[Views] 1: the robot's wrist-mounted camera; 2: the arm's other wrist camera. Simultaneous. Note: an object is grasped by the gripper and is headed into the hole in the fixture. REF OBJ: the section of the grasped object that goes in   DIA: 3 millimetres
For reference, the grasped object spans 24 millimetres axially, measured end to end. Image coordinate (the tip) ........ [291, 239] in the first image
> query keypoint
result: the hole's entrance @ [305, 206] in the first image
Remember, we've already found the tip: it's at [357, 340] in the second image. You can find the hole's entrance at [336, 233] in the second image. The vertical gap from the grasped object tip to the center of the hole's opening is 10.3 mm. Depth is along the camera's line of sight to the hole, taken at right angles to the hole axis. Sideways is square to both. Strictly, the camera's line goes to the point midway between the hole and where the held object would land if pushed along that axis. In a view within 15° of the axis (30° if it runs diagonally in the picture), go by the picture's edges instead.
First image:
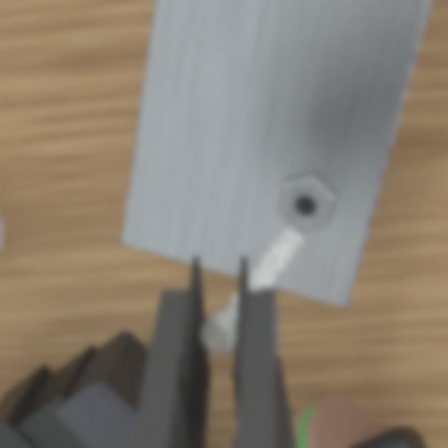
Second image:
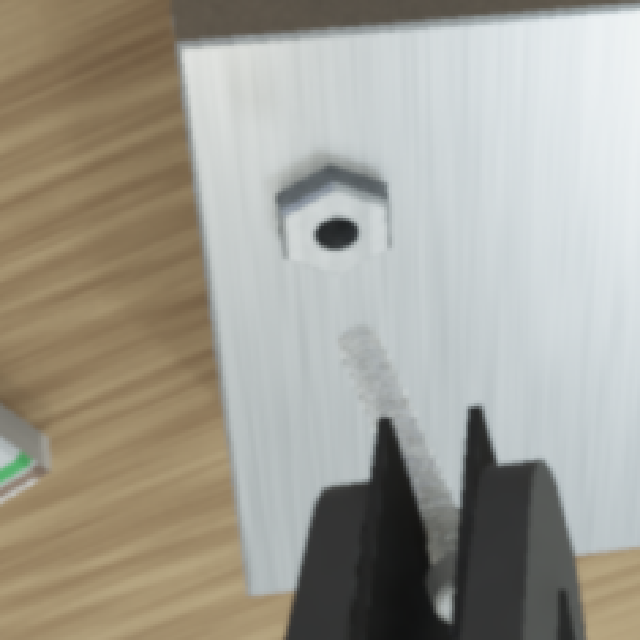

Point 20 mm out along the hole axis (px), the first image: [277, 273]
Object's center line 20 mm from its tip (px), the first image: [232, 318]
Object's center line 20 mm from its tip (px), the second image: [450, 548]
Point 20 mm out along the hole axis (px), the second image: [377, 451]
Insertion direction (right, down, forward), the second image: [-0.20, -0.80, 0.56]
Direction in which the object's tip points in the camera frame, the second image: [-0.36, -0.72, 0.60]
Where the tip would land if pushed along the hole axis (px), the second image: [337, 233]
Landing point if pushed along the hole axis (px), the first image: [305, 206]

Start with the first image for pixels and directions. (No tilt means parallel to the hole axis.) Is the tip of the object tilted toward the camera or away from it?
toward

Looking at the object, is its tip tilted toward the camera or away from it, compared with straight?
toward

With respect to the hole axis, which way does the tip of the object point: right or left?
Right

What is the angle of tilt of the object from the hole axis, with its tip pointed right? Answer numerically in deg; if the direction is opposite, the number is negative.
8
